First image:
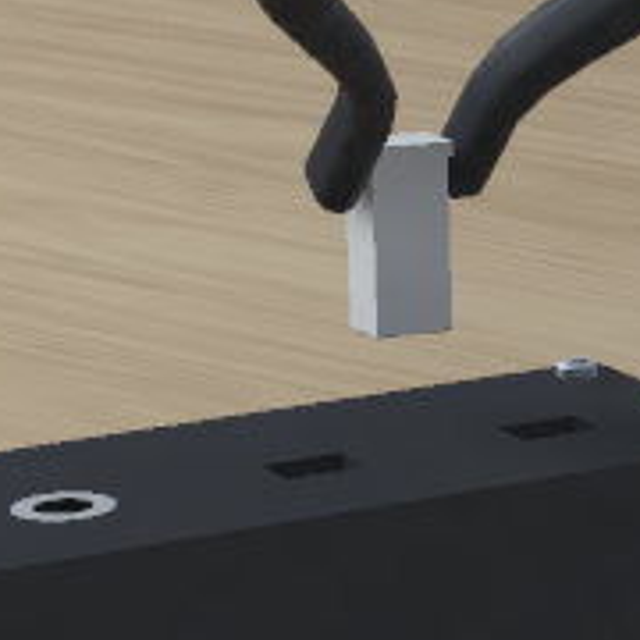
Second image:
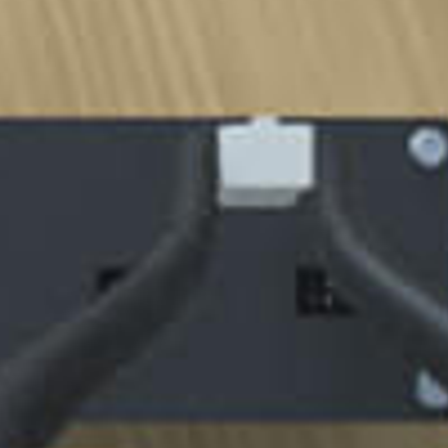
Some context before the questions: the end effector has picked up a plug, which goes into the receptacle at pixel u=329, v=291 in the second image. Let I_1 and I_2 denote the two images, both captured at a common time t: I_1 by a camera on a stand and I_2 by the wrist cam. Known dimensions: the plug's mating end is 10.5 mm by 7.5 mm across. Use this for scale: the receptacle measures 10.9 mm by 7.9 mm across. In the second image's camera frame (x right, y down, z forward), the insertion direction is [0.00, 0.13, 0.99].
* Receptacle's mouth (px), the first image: (549, 428)
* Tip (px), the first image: (401, 330)
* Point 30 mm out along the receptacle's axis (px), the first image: (539, 197)
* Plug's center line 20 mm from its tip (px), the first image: (396, 175)
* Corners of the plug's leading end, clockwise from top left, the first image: (350, 329), (425, 321), (452, 331), (377, 339)
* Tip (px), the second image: (255, 182)
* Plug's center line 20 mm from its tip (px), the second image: (263, 161)
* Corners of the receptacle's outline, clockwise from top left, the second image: (295, 266), (363, 266), (364, 315), (296, 315)
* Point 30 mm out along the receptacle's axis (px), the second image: (349, 283)
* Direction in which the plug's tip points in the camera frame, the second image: [-0.03, 0.15, 0.99]
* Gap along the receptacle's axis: 11.2 mm
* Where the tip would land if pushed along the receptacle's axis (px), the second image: (253, 191)
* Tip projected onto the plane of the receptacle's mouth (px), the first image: (406, 415)

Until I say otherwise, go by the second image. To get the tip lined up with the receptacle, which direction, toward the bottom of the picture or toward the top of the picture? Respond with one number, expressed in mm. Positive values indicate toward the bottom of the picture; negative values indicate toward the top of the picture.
16.1

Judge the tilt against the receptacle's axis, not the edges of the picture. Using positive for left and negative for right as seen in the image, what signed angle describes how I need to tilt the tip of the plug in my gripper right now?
-1.9°

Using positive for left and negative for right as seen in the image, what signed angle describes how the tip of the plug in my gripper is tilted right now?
1.9°

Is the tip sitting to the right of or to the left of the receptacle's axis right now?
Left
